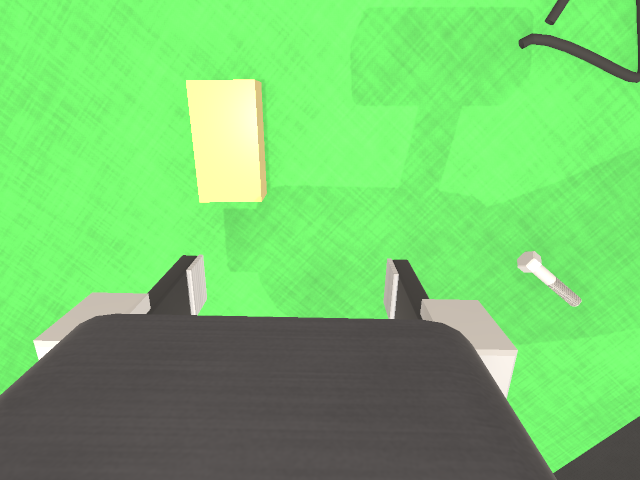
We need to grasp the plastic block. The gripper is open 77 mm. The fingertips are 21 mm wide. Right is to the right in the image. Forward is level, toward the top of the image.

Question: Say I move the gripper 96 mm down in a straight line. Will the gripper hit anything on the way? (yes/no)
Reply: yes
